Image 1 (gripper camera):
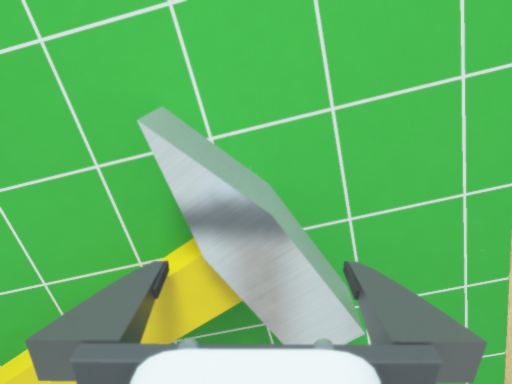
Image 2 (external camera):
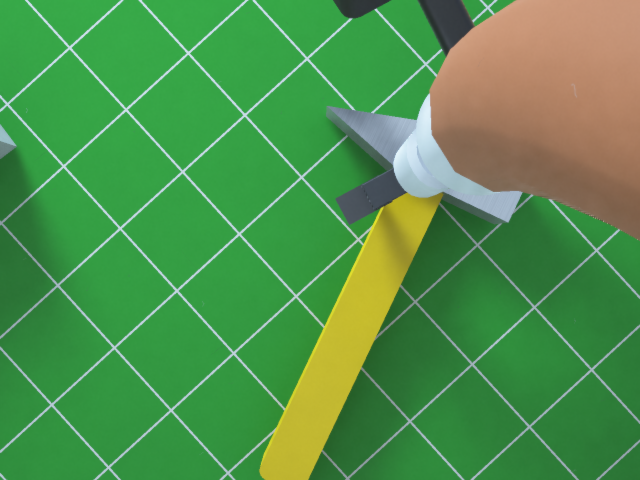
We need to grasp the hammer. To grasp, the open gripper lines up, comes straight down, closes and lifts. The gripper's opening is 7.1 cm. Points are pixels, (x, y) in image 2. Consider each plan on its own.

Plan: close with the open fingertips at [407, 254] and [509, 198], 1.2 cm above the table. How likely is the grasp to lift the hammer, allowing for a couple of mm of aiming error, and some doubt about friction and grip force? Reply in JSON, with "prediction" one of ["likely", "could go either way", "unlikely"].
{"prediction": "unlikely"}

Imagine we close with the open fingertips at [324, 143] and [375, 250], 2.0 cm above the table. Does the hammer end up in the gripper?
No
